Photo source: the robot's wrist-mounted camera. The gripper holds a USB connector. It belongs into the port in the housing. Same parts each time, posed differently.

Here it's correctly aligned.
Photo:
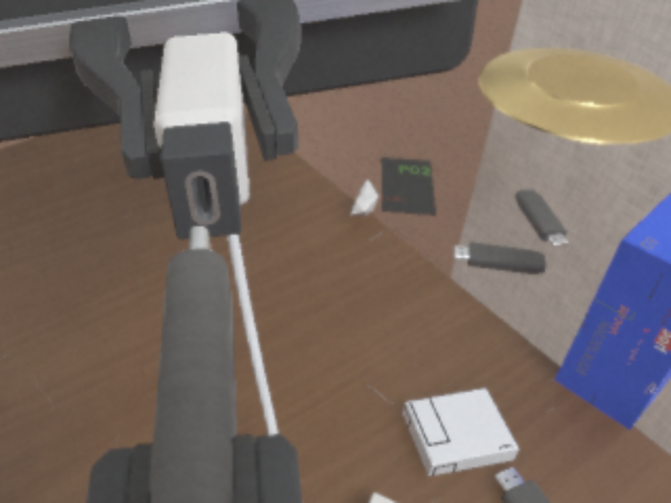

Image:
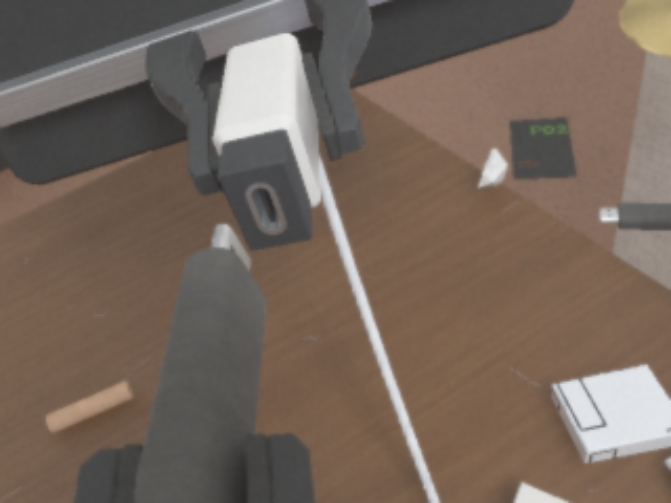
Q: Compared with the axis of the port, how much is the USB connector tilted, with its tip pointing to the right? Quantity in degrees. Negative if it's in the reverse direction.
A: 2

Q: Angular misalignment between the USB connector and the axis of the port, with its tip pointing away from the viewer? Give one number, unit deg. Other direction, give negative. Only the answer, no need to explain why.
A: 0

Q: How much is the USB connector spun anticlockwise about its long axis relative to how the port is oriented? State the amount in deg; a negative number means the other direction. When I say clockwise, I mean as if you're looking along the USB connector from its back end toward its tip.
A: 7

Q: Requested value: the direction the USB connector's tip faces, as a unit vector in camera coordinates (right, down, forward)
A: [0.07, -0.67, 0.74]
